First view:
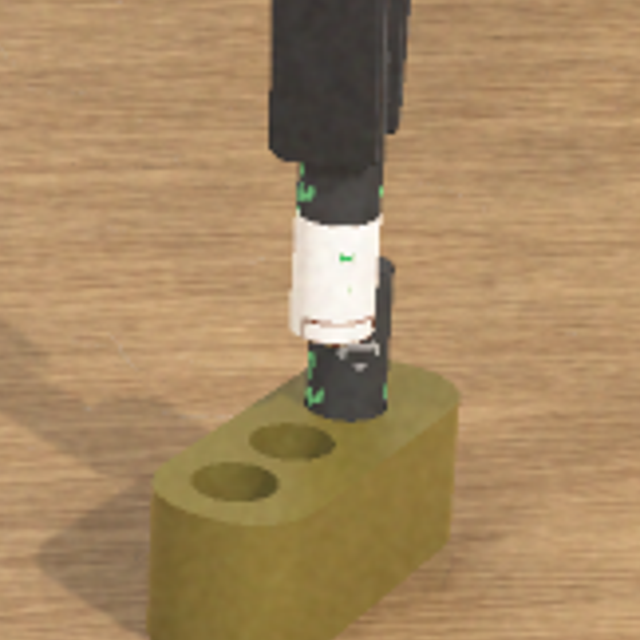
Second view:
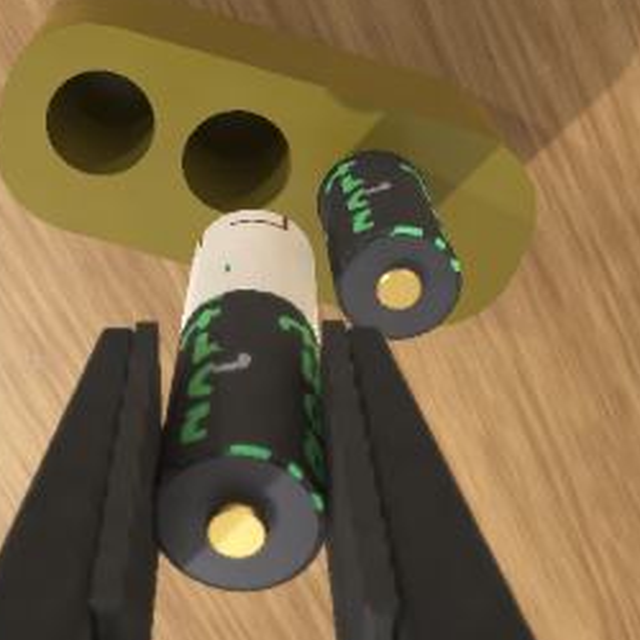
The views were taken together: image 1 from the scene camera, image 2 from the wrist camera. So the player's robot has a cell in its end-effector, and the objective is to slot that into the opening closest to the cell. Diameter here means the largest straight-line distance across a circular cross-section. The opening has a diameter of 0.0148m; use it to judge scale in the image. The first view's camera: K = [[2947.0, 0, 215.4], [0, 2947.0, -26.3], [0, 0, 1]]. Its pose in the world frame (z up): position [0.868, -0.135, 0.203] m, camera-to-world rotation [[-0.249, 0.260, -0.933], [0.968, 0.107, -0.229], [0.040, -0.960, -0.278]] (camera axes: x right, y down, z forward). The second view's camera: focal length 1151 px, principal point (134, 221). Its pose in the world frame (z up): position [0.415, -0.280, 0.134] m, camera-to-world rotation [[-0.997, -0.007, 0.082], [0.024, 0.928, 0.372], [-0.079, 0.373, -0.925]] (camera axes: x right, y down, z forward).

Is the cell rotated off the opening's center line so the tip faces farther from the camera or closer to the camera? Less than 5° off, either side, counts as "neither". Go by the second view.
neither
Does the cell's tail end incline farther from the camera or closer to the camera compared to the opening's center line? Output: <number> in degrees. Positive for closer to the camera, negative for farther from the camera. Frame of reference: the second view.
-1
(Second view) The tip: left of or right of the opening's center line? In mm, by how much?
right, 1.9 mm
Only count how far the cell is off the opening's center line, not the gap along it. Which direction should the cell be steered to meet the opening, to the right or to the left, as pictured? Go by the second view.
It should be steered to the left.
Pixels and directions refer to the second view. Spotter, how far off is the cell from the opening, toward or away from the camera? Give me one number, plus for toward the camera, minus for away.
-5.4 mm
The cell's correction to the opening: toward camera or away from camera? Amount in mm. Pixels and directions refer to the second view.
Toward camera, 5.4 mm.
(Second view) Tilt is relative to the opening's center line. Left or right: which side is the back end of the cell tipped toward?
Left
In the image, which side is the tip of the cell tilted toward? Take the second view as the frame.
Right
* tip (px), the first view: (331, 328)
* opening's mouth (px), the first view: (292, 441)
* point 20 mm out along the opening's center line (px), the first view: (297, 333)
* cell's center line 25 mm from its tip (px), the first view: (339, 192)
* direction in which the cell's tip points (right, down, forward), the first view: [-0.04, 0.95, 0.32]
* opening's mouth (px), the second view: (236, 163)
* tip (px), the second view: (254, 262)
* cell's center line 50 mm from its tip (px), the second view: (236, 523)
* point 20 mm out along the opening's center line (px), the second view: (237, 218)
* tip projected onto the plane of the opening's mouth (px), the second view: (251, 200)
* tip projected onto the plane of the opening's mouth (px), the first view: (325, 441)
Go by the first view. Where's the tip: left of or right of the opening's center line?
right
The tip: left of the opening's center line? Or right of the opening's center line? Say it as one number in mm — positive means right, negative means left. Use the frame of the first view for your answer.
5.7
